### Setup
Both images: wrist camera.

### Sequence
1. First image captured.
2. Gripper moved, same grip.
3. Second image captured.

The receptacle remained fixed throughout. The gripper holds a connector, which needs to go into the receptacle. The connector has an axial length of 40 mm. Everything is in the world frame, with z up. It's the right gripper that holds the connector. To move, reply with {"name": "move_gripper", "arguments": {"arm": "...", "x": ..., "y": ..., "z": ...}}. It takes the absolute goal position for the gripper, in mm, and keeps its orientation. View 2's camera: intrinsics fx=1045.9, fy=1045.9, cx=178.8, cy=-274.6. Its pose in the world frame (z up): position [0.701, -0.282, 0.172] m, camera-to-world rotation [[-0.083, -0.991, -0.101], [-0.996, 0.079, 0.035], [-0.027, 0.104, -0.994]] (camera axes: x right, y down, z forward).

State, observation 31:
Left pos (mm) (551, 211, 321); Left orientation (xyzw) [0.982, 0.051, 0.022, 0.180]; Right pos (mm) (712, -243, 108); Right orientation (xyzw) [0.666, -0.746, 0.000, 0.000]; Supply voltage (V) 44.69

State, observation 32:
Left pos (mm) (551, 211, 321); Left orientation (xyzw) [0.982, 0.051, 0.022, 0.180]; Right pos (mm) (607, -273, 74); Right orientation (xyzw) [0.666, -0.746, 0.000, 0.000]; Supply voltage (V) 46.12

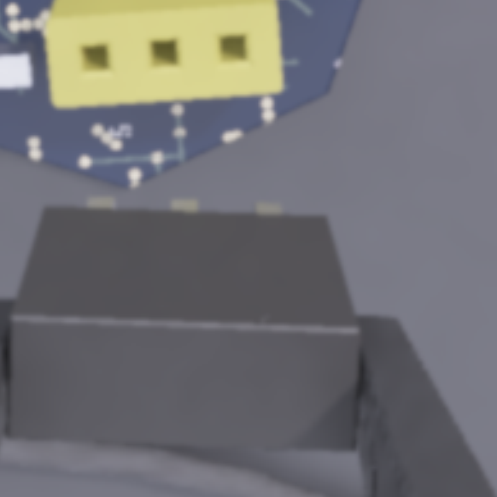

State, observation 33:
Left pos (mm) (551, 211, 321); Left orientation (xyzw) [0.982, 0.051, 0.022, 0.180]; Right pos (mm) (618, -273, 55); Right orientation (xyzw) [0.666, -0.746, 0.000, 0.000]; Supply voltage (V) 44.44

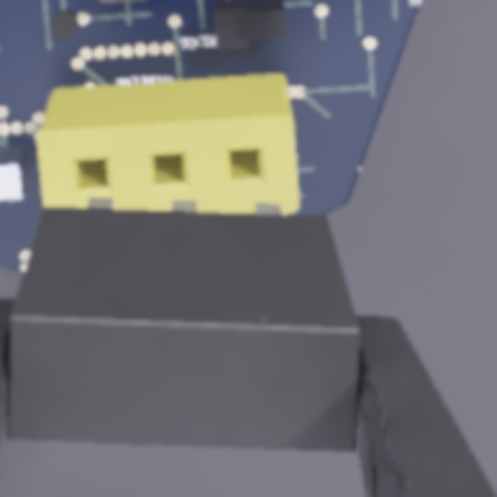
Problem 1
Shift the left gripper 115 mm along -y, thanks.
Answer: {"name": "move_gripper", "arguments": {"arm": "left", "x": 551, "y": 96, "z": 321}}
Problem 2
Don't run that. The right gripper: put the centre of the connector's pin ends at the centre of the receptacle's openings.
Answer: {"name": "move_gripper", "arguments": {"arm": "right", "x": 617, "y": -270, "z": 42}}
